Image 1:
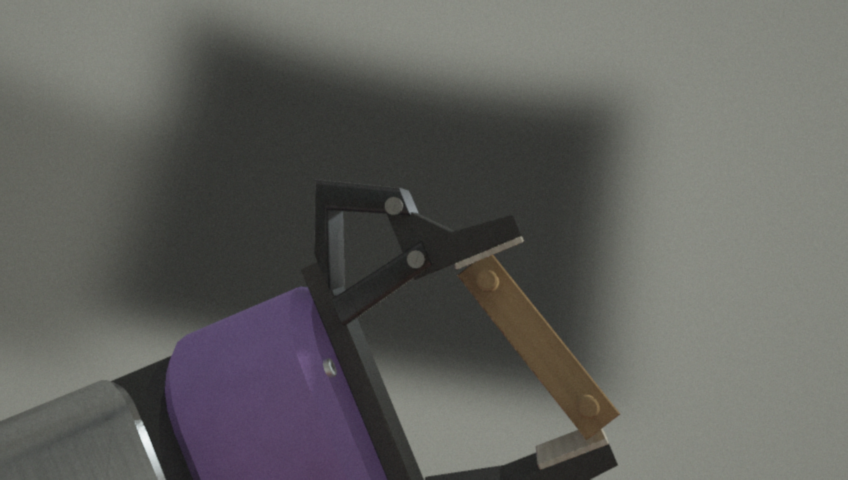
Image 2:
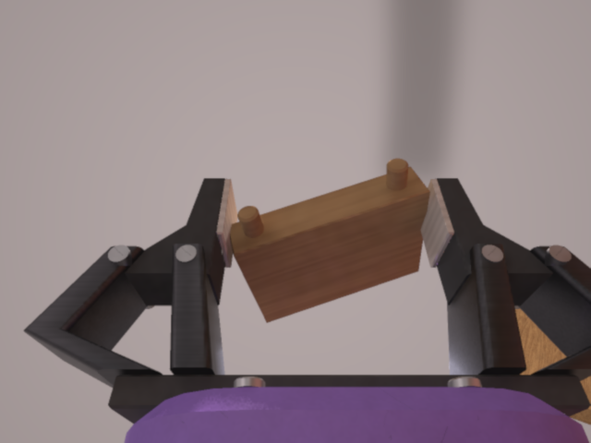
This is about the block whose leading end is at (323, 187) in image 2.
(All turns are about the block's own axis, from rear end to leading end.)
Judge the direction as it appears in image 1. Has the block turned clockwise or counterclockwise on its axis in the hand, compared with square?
Counterclockwise
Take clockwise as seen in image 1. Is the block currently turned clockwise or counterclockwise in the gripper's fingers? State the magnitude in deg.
Counterclockwise, 16°
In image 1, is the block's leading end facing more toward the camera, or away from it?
Toward
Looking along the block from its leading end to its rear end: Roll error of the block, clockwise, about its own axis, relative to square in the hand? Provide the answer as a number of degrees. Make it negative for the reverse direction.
-16
